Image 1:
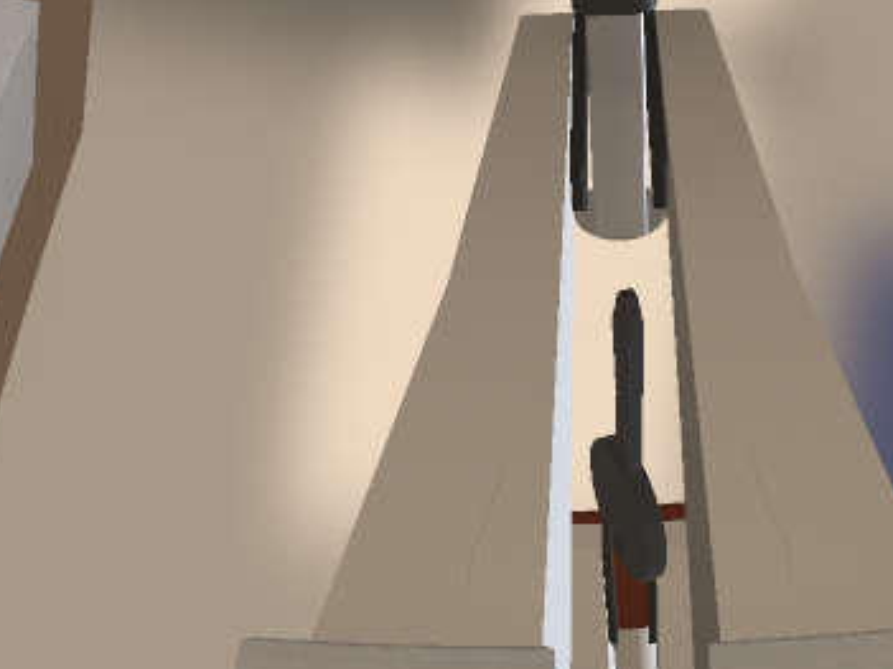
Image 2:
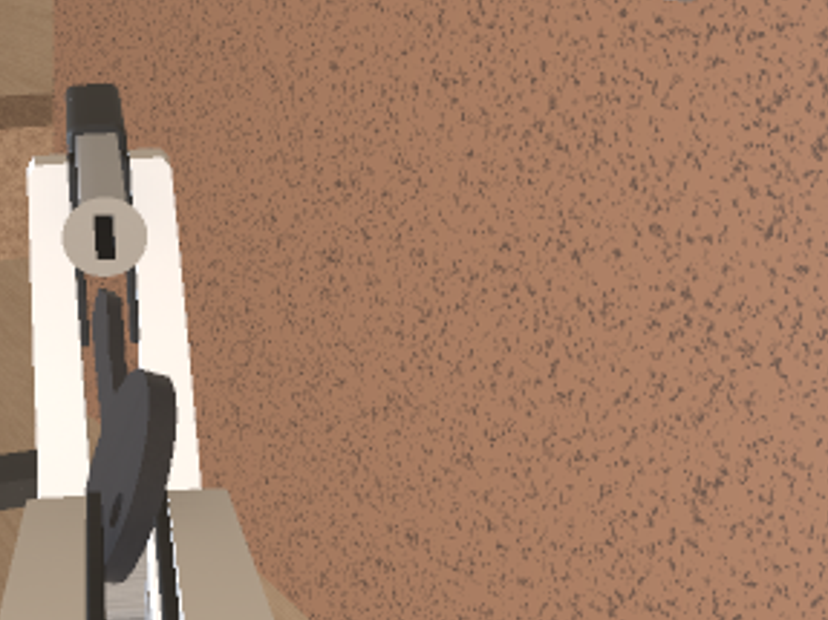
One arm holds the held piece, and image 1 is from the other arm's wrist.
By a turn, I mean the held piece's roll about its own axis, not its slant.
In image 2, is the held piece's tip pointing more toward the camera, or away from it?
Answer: away

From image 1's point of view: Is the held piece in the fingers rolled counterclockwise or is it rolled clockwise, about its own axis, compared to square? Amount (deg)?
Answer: 22° counterclockwise
